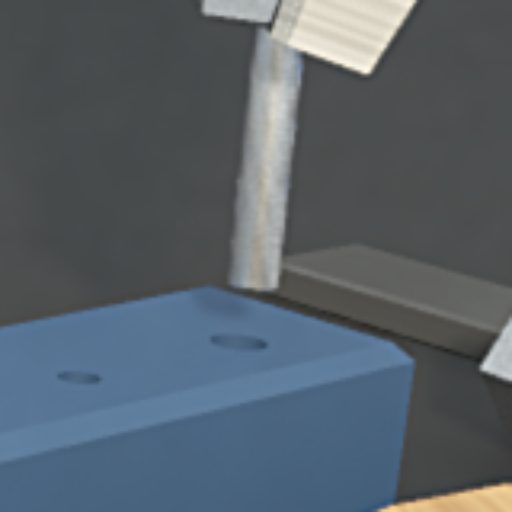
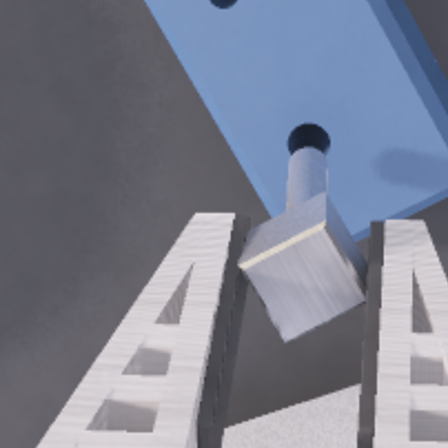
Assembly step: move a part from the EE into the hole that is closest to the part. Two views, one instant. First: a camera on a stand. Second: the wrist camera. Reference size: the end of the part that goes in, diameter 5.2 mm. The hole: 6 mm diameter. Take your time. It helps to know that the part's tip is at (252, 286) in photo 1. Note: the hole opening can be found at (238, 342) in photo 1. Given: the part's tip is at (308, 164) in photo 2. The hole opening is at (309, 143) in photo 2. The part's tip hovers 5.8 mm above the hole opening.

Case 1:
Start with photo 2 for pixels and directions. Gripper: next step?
Tilt the part's back end 4 degrees left, pivoting on its tip. Move the part 1 mm toward the camera. Then slide it straight in.
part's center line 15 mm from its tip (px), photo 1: (267, 140)
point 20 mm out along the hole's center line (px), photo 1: (261, 151)
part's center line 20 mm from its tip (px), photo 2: (306, 225)
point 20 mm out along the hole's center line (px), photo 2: (297, 198)
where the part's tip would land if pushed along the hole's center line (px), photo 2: (311, 149)
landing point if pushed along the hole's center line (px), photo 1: (245, 341)
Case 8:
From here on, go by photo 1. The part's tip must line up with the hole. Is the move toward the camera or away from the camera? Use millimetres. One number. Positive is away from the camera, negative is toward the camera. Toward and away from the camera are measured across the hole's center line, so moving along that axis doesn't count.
-1
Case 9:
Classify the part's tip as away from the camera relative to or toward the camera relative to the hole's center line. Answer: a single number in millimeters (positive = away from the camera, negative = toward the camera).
+1
